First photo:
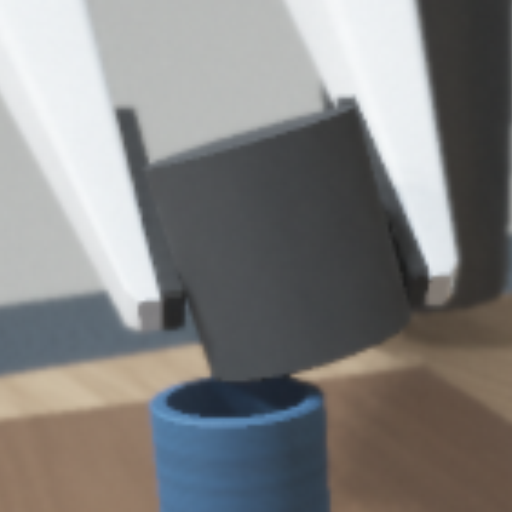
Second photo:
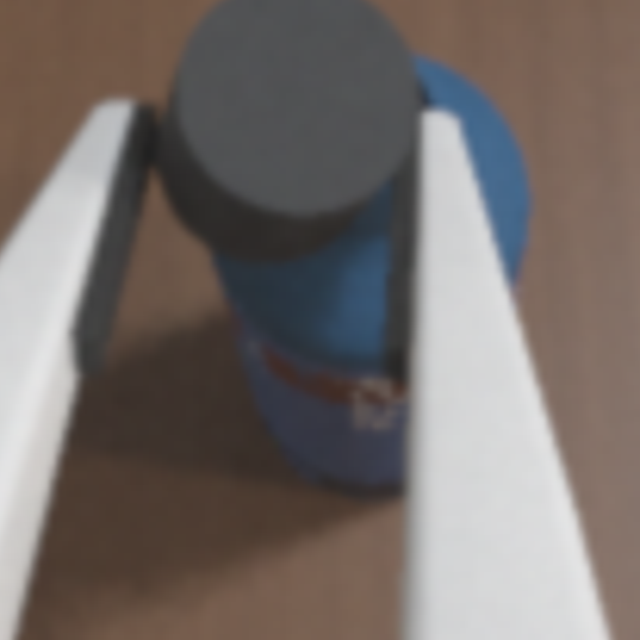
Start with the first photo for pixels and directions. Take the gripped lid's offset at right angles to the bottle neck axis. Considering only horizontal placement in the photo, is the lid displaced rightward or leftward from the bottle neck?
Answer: It's displaced rightward.
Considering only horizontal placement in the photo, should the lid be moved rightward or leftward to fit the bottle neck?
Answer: It should be moved leftward.
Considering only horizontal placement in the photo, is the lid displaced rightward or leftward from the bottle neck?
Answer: It's displaced rightward.
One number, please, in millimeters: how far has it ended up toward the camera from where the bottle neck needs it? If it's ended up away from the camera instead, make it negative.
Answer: -8.1 mm
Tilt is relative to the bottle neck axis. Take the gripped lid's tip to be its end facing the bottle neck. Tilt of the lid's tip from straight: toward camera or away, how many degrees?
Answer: Toward, 2.8°
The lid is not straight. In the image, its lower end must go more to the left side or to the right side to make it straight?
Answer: left
